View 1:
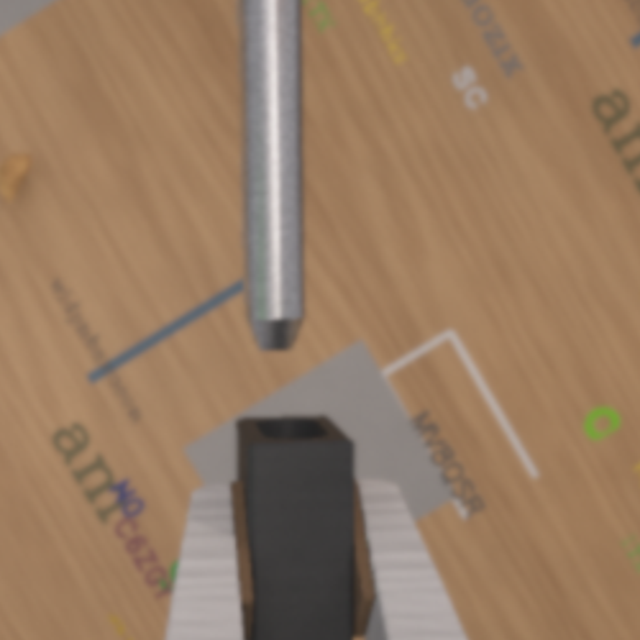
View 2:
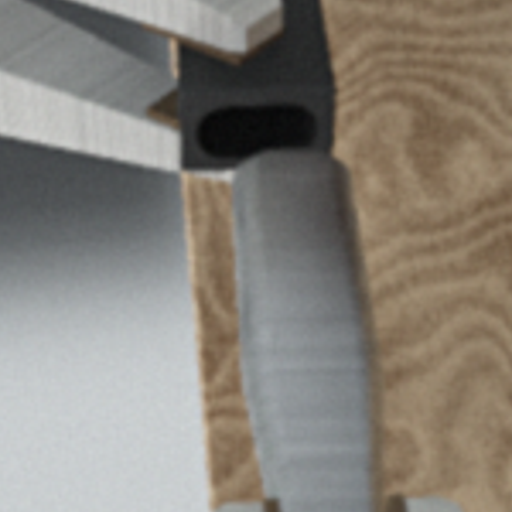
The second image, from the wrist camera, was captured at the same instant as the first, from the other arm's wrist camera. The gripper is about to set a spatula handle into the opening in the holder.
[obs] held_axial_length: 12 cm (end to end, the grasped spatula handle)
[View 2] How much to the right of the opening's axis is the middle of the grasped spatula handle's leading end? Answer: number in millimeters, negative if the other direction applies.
3.7

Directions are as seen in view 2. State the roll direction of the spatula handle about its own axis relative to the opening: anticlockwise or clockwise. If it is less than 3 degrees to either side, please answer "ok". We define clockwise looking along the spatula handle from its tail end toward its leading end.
ok

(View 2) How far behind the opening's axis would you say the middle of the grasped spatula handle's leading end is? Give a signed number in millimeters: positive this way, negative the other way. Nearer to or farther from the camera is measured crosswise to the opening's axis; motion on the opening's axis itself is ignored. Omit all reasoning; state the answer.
-1.2

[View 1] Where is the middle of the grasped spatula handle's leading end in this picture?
[274, 347]

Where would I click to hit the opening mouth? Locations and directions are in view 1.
[291, 428]

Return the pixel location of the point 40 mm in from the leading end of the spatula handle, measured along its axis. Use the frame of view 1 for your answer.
[268, 3]

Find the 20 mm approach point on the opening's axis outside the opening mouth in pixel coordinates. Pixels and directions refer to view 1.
[289, 263]

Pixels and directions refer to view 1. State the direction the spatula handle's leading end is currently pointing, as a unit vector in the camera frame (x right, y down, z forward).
[0.04, 0.97, 0.23]

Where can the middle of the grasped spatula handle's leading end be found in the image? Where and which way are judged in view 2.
[289, 163]

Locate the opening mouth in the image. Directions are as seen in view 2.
[256, 132]

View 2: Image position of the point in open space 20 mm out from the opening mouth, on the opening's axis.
[266, 223]

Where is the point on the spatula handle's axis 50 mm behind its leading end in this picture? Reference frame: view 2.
[319, 444]

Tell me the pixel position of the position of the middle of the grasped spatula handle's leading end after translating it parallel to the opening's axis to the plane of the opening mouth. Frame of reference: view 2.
[284, 120]

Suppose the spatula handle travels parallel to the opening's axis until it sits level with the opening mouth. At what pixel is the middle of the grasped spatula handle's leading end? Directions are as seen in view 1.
[275, 424]
